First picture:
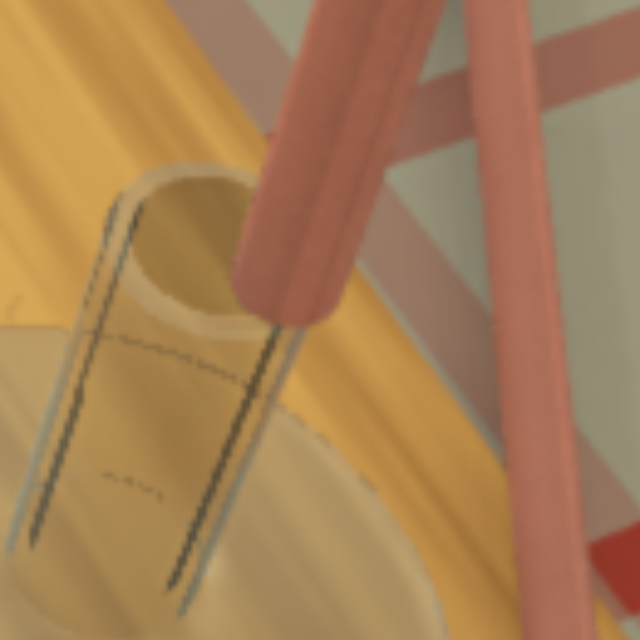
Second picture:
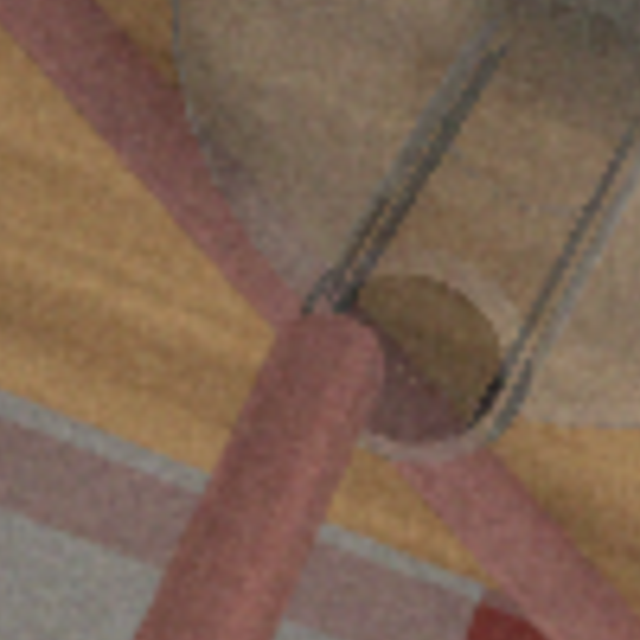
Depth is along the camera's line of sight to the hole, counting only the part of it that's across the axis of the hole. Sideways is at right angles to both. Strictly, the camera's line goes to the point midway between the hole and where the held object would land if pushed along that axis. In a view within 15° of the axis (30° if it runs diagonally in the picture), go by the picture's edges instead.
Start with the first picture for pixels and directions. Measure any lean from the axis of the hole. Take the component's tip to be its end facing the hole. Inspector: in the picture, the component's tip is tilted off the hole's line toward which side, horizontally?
Right
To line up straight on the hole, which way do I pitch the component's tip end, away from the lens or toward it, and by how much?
Away from the lens, 2°
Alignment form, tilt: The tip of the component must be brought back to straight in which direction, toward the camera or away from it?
The tip must be brought back 2° away from the camera.
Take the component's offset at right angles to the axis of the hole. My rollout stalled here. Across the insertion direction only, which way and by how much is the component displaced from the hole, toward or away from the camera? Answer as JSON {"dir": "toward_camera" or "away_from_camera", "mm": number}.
{"dir": "toward_camera", "mm": 1}
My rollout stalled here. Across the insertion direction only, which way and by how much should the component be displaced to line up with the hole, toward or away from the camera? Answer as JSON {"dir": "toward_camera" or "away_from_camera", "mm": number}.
{"dir": "away_from_camera", "mm": 1}
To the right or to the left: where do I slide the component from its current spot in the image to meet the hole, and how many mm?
To the left, 4 mm
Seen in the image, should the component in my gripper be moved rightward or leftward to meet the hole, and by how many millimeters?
Leftward, 4 mm
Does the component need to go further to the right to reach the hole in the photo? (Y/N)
N
